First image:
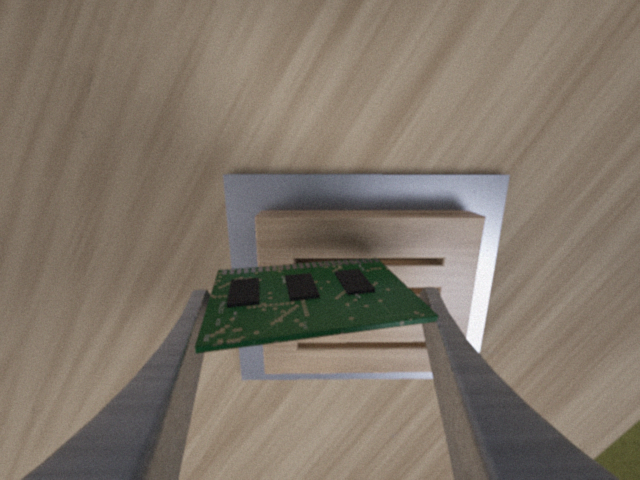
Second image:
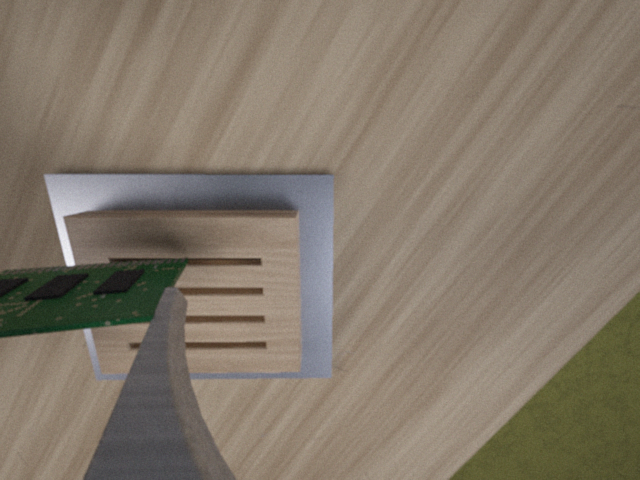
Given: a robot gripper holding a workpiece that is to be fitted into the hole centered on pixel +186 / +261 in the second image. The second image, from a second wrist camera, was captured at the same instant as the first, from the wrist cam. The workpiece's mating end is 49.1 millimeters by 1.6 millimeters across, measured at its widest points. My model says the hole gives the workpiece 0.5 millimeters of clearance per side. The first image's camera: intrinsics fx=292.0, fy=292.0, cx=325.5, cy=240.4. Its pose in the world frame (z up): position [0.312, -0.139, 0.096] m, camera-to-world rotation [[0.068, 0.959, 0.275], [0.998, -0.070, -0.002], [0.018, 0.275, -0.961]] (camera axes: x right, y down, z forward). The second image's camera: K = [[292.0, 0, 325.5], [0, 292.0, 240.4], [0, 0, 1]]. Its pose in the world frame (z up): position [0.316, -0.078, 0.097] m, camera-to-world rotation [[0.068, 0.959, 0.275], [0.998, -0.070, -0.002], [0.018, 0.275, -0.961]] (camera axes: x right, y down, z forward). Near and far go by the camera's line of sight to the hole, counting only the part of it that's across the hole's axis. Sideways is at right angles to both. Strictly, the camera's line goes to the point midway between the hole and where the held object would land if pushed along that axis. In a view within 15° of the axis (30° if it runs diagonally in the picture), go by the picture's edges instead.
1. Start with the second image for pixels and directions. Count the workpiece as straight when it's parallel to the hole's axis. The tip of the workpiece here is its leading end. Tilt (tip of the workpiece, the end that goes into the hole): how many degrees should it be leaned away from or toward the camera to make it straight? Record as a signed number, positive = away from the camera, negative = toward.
-9°
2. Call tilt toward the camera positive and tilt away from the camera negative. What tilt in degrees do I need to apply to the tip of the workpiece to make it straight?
+9°
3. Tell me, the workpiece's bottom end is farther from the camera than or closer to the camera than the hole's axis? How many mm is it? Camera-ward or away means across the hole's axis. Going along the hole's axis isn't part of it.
Farther, 18.4 mm
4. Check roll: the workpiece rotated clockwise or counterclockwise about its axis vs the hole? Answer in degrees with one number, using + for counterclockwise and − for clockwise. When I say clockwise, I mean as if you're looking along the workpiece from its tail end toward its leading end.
0
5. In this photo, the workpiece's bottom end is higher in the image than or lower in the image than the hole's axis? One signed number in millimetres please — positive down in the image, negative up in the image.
-12.6
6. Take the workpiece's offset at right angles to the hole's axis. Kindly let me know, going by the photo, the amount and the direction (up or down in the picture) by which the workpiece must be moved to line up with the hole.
Down, 12.6 mm
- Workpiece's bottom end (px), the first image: [302, 265]
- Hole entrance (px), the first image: [369, 261]
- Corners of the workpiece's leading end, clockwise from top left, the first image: [220, 269], [375, 257], [374, 261], [220, 274]
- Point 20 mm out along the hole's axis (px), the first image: [381, 287]
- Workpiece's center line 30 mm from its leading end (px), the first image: [322, 319]
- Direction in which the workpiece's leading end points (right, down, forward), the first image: [-0.22, -0.31, 0.93]
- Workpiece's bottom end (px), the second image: [103, 265]
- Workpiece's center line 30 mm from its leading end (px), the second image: [34, 319]
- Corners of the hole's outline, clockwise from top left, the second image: [110, 258], [260, 258], [261, 265], [111, 265]
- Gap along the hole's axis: 7.1 mm
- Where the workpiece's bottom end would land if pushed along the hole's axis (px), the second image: [118, 257]
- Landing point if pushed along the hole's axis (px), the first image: [303, 257]
